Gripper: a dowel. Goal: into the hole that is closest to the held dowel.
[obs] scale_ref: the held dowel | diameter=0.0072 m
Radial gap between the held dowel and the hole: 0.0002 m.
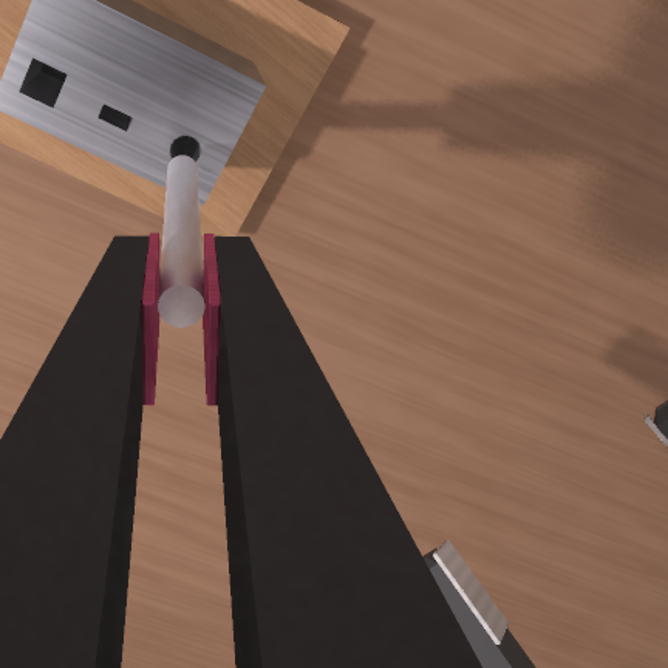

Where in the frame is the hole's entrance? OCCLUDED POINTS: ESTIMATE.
(185, 151)

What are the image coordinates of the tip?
(182, 169)

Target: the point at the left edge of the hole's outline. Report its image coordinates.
(170, 151)

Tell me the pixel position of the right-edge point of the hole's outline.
(200, 151)

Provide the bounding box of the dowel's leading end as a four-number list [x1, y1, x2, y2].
[167, 155, 197, 184]

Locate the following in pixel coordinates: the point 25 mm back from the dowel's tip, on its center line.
(182, 202)

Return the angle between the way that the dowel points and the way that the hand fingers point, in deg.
0

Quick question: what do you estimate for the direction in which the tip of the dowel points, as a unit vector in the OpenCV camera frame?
[0.02, -0.40, 0.92]

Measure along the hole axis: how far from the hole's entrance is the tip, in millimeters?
Hard to tell when looking along the axis: roughly 0 to 20 mm. A look from the side would help.

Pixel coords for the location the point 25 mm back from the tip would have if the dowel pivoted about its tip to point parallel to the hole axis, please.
(182, 202)

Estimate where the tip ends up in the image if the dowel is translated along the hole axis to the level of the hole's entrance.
(182, 157)

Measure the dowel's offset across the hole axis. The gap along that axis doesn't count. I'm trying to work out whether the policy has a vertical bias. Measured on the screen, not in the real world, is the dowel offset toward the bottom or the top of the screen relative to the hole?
Bottom

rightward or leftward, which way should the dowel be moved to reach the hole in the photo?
rightward

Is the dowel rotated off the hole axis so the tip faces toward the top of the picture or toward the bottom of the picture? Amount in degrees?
0 degrees
